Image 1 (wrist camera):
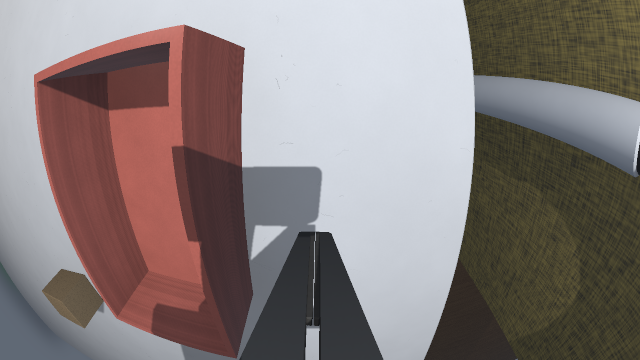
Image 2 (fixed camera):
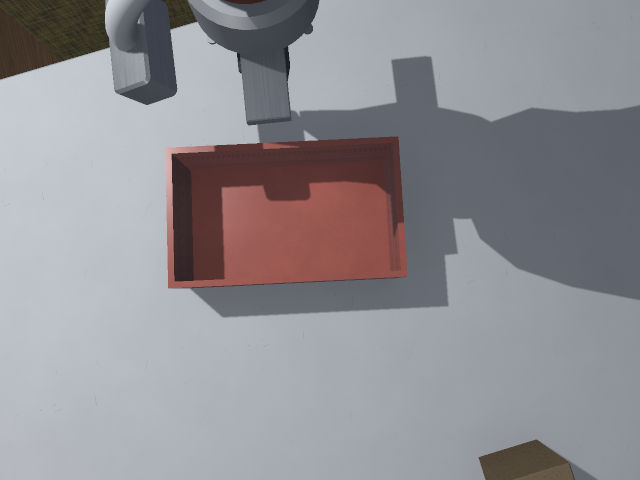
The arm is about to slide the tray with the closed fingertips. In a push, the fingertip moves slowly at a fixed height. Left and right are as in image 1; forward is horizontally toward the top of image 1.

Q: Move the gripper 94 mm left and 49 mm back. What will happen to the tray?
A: It slides, and turns clockwise by about 35° (seen from above).

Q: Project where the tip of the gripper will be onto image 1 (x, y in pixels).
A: [163, 289]

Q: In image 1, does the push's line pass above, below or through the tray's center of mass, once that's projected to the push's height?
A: Below it
